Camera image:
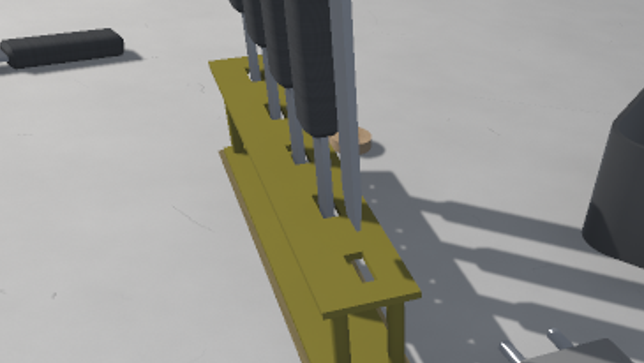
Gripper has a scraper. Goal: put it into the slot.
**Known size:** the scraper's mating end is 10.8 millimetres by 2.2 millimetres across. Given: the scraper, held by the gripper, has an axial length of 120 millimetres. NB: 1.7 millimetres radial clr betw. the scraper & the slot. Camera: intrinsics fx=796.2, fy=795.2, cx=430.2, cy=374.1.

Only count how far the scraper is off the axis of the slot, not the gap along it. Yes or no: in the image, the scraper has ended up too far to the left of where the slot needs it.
Yes
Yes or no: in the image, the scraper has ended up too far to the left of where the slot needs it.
Yes
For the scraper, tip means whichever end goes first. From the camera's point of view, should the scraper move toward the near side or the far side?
Toward the near side.
